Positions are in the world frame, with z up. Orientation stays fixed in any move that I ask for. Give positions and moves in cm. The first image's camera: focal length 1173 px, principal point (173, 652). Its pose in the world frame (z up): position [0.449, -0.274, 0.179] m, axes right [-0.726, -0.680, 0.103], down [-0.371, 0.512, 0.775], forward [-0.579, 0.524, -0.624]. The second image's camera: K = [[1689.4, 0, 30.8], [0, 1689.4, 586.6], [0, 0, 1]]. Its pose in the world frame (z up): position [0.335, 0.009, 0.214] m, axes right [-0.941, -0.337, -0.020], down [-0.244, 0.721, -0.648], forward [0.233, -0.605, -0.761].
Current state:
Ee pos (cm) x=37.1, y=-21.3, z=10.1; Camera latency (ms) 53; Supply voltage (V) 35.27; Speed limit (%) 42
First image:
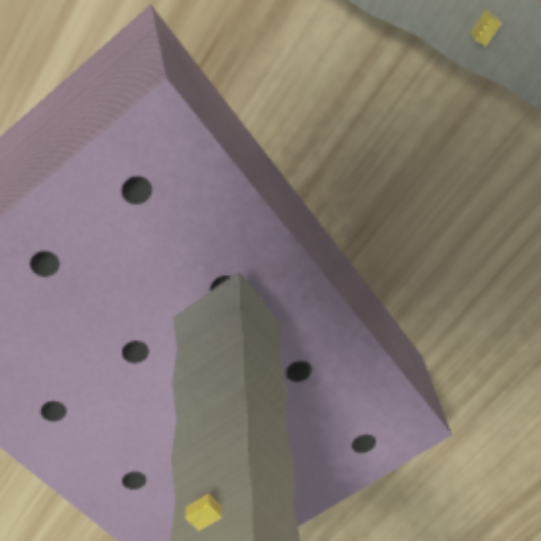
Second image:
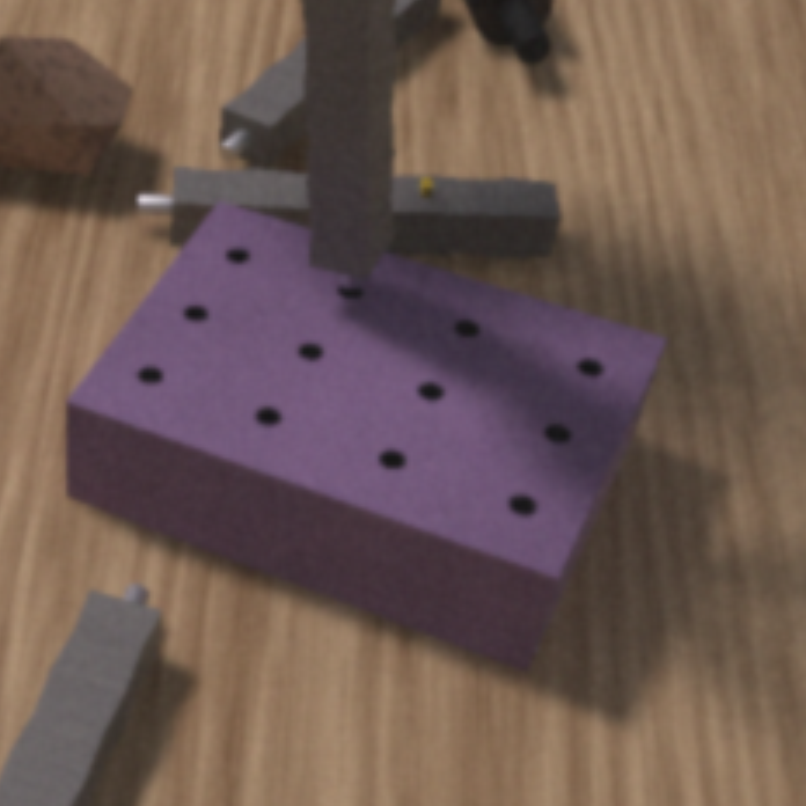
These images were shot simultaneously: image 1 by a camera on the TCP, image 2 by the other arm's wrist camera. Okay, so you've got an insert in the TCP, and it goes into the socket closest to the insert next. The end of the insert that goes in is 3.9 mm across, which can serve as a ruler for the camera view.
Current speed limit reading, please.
42%

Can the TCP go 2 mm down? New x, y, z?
x=37.1, y=-21.3, z=9.9

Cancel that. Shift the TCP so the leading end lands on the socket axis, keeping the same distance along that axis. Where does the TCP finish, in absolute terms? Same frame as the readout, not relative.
x=37.1, y=-21.3, z=10.1
